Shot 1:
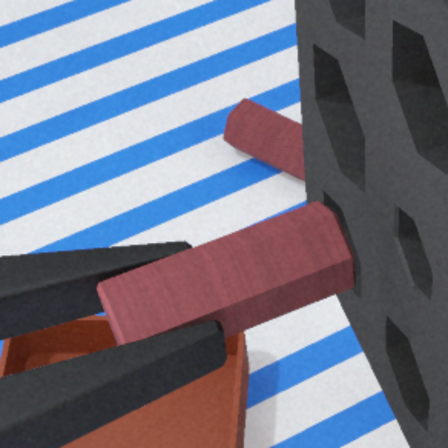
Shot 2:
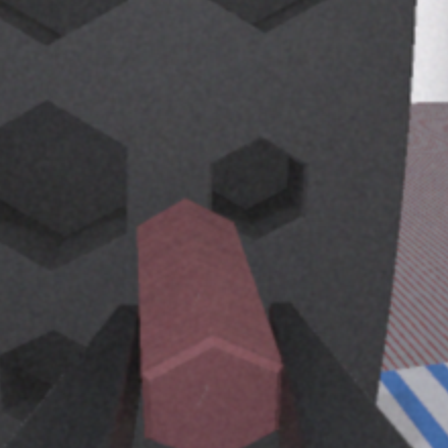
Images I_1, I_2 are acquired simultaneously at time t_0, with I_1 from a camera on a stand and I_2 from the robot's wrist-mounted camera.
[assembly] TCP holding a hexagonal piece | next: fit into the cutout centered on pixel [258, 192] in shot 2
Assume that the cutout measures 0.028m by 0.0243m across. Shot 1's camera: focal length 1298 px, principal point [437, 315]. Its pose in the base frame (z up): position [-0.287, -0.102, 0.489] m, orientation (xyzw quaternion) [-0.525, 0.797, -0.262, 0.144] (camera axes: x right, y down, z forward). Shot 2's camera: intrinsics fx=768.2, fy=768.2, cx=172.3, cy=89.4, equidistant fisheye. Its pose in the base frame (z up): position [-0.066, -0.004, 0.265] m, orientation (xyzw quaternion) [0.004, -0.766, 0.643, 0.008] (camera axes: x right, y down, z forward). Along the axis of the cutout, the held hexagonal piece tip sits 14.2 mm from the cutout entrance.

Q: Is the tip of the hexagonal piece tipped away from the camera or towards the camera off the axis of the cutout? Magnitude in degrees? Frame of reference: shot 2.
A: towards, 2°

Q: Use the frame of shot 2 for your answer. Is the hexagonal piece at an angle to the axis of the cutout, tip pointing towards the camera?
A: yes

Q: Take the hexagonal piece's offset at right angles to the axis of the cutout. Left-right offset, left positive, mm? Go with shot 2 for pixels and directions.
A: 21 mm

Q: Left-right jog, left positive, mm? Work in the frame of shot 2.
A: -21 mm

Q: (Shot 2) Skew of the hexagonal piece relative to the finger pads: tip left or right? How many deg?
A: left, 5°

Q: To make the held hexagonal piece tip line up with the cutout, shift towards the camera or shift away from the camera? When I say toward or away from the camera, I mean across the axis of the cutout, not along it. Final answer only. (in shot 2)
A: towards

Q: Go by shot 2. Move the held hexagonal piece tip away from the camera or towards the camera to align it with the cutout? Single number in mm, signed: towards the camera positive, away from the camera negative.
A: 6

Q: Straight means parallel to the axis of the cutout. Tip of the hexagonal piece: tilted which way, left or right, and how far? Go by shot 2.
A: 2° to the left

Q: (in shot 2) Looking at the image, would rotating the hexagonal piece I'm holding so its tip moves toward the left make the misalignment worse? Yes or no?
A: Yes

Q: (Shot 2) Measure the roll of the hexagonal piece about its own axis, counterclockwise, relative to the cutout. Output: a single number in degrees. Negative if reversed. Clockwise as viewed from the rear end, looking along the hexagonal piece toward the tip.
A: 2
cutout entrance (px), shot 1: [412, 255]
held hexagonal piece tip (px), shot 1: [339, 242]
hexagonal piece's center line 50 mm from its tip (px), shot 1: [175, 305]
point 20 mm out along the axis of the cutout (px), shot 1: [345, 277]
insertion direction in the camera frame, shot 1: [0.91, -0.31, 0.27]
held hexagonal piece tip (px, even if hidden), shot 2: [185, 248]
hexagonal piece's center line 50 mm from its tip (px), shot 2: [204, 352]
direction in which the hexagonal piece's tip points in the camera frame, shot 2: [-0.05, -0.20, 0.98]
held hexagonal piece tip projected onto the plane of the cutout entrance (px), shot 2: [184, 228]
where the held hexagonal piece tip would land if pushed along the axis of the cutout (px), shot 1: [385, 227]

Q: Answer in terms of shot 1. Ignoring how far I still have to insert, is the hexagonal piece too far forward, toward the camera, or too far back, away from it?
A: It's too far back.

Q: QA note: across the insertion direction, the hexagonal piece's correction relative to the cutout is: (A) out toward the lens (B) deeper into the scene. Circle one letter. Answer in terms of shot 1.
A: A

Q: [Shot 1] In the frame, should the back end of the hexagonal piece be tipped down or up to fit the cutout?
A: up

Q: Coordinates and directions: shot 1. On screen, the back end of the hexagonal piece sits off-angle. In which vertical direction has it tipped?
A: Down
